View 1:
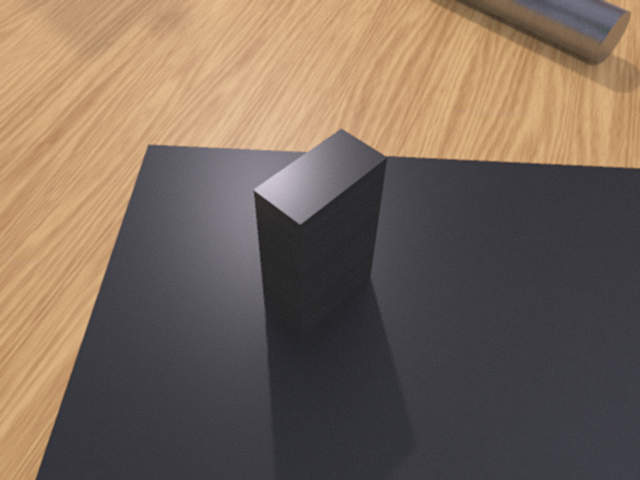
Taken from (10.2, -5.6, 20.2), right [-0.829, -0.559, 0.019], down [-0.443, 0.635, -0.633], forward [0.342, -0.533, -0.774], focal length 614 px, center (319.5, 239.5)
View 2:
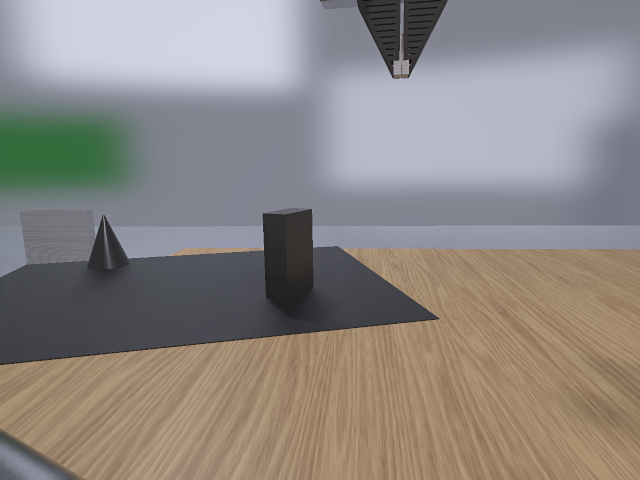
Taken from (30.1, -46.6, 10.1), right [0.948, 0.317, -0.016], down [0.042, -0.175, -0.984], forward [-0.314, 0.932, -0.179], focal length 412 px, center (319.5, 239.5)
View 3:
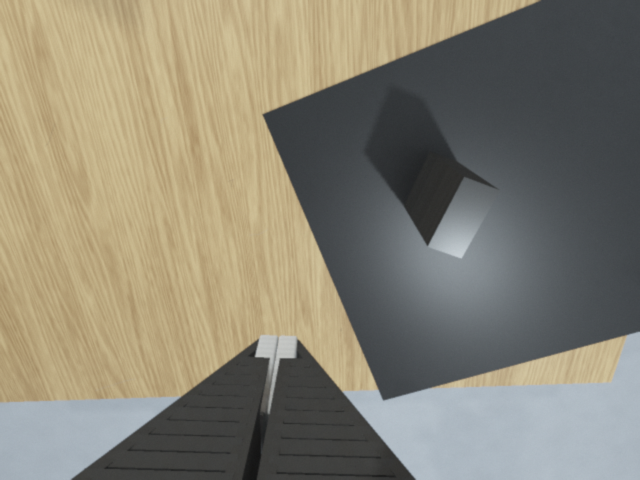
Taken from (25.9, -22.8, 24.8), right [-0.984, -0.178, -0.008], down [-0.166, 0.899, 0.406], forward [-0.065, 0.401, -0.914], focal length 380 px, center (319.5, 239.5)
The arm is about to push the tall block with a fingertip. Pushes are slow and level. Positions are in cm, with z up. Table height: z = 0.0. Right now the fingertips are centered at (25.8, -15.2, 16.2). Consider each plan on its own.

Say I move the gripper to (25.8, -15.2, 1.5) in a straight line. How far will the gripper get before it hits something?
All the way

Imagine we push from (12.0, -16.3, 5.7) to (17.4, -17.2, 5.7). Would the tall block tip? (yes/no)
yes
